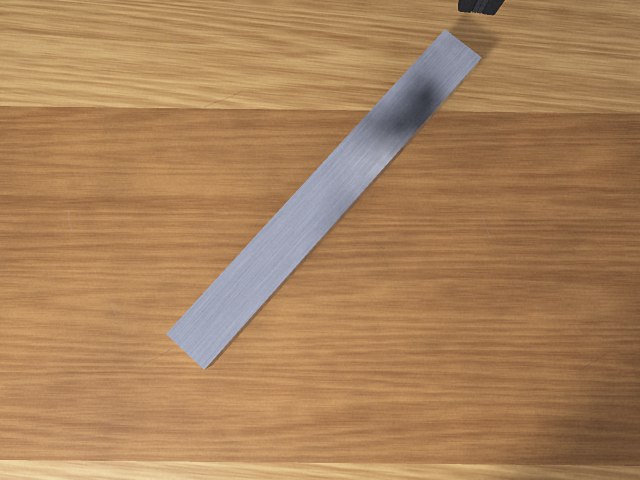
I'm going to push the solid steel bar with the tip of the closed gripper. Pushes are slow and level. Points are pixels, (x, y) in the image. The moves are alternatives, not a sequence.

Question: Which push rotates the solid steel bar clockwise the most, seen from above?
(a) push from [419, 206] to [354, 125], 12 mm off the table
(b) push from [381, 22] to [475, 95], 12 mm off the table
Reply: (b)
